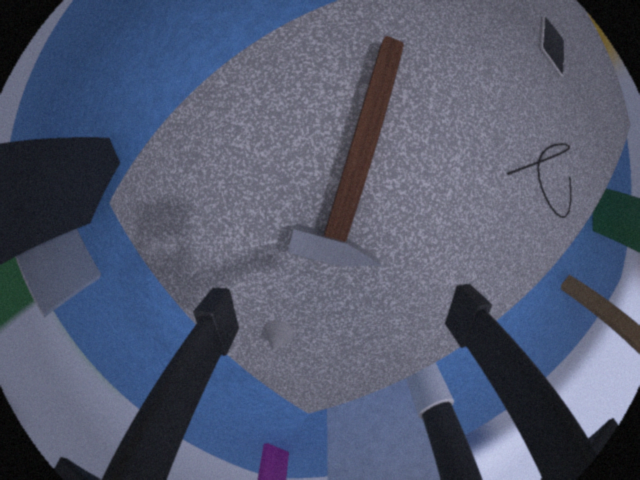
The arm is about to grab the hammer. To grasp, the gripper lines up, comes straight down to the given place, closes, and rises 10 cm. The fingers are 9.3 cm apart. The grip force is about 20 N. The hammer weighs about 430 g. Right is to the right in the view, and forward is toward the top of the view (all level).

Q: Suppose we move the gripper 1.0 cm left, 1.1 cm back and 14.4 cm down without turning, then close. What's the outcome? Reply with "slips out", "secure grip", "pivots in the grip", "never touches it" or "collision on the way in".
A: secure grip

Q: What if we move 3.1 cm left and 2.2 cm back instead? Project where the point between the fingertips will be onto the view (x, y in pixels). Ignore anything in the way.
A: (276, 349)

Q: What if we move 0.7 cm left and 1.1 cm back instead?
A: (329, 334)

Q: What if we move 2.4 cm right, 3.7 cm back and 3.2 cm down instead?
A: (377, 328)

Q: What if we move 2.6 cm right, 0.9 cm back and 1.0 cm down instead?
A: (398, 312)

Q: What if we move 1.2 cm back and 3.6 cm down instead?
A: (340, 291)

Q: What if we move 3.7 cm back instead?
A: (342, 370)

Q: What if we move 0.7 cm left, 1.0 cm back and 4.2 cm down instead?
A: (327, 284)

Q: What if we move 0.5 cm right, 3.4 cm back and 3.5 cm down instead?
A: (346, 322)
